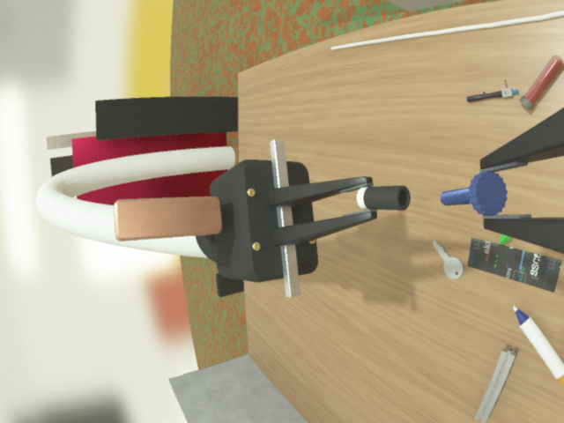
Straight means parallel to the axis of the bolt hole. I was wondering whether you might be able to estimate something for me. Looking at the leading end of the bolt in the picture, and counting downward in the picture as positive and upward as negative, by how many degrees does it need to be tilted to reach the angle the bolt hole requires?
-3°

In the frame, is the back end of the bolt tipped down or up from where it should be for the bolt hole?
up

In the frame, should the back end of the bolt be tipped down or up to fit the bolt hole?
down

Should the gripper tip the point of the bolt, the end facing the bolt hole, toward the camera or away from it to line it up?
Toward the camera

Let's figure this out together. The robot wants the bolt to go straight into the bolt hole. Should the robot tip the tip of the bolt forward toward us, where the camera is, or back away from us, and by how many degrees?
Forward toward us, 30 degrees.

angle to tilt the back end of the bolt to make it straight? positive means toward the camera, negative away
-30°

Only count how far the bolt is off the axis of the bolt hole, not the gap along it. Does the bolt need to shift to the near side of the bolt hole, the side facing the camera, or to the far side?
near

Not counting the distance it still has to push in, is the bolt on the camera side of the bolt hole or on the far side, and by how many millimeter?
On the far side, 6.5 mm.

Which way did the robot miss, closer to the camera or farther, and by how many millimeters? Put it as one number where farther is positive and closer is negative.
+6.5 mm
